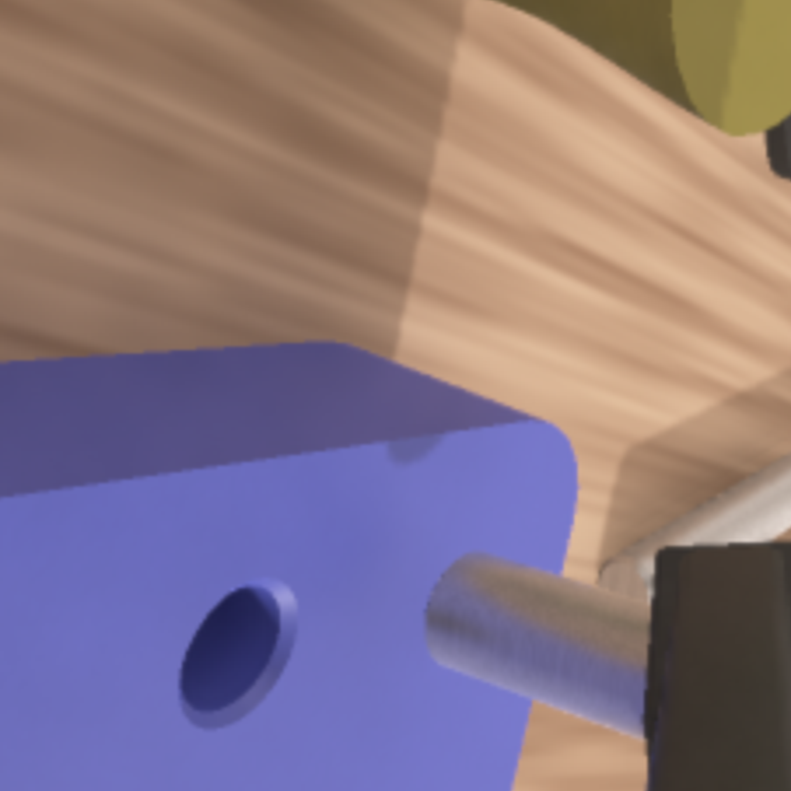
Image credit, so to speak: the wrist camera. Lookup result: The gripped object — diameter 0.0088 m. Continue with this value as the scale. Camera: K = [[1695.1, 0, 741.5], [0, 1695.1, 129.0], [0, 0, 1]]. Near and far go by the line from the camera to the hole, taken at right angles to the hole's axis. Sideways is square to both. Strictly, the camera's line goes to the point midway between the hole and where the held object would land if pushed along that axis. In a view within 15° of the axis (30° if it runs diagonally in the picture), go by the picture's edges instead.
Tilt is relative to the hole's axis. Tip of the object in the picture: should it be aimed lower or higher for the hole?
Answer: higher
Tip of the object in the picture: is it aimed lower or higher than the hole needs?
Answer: lower
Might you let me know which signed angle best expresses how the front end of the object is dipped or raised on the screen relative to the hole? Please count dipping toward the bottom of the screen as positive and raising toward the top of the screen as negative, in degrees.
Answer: +4°
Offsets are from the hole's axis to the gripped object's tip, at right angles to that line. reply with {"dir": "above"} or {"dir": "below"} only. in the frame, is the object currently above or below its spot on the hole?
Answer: {"dir": "above"}
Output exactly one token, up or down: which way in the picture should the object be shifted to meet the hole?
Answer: down
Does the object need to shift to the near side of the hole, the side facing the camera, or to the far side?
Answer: near
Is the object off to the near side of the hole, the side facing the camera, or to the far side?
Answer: far
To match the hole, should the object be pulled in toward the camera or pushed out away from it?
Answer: Pulled in
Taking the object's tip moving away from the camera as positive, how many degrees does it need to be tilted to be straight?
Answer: -8°
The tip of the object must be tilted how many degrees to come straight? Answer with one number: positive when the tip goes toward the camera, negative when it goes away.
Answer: +8°
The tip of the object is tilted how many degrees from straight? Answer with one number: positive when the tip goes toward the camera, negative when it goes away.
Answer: -8°
